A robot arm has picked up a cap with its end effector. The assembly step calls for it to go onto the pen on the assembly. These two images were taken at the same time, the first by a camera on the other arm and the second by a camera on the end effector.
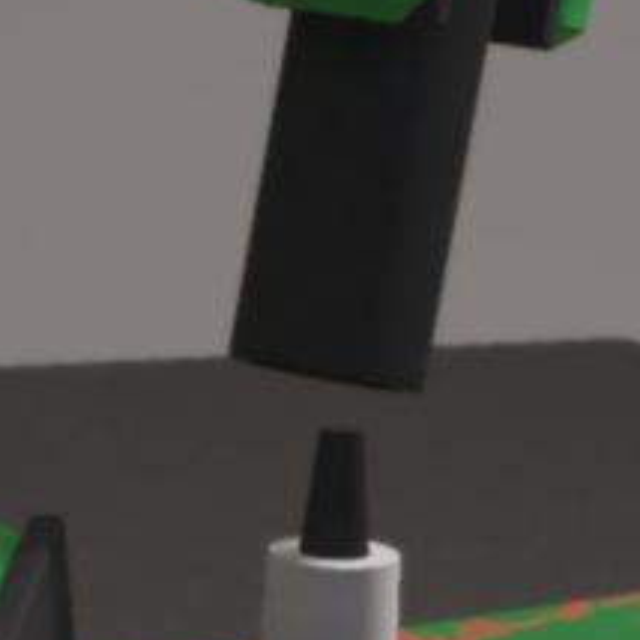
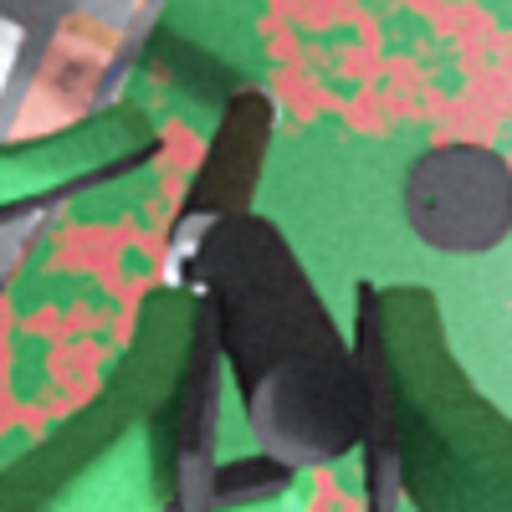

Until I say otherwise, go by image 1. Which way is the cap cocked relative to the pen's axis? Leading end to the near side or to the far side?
near side
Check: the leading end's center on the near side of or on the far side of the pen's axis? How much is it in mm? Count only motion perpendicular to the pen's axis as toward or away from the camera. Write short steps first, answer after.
Image 1: leading end at [325, 375], pen at [342, 427]
Image 2: leading end at [241, 256], pen at [185, 288]
Let g be the gap along the axis, d the offset away from image 1's camera, and s the offset to the right in image 1
s ≈ -1.4 mm
In image 1 it looks 3.6 mm out along the axis: 0.98 g + 0.18 d = 3.6
In image 2 it looks -7.1 mm out along the axis: 0.38 g - 0.68 d + 0.63 s = -7.1
Solving: g = 1.8 mm, d = 10.2 mm
Final answer: far side, 10.2 mm
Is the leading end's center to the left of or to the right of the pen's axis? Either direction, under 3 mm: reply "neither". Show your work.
Leading end at [325, 375], pen at [342, 427]
Gap along the axis ≈ 1.8 mm
Pushed straight on, it lands at [324, 400]
Its miss has a component of 19.8 px left
Scale that way ≈ 14.6 px/mm
Offset = 19.8 / 14.6 = 1.4 mm
Final answer: neither
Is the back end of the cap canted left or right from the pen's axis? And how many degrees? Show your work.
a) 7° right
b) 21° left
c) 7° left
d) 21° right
Leading end at [325, 375]
20 mm back along its center line: [377, 97]
If it were straight, that would be at [343, 88]
The difference has a component of 34.2 px right
At about 14.43 px/mm, that's 34.2 / 14.43 = 2.4 mm
Its back end leans asin(2.4 / 20) = 7° that way, so its leading end points left
Final answer: a
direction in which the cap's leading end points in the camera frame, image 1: [-0.18, 0.98, 0.01]
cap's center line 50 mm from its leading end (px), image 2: [313, 410]
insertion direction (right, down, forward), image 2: [0.06, -0.38, 0.92]
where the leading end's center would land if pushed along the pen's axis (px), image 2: [242, 252]
